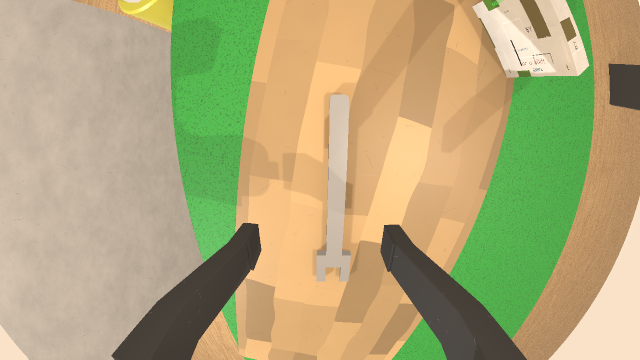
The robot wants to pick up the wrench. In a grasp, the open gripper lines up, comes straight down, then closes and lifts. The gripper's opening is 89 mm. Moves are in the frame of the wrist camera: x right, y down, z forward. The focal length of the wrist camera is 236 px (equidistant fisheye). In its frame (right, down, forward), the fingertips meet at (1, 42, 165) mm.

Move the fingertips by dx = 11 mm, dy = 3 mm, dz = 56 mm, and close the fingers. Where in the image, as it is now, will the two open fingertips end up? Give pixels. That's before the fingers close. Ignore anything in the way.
(285, 226) and (378, 227)

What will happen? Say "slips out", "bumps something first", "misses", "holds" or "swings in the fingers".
holds
